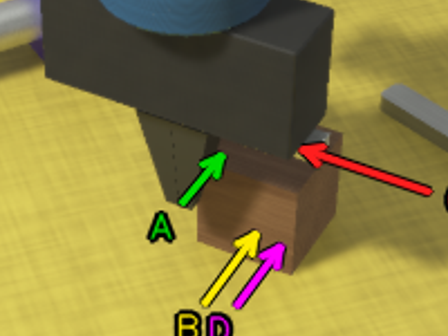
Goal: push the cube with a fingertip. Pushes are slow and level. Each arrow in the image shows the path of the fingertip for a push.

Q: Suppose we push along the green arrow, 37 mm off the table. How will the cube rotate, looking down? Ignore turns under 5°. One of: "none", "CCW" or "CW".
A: CW
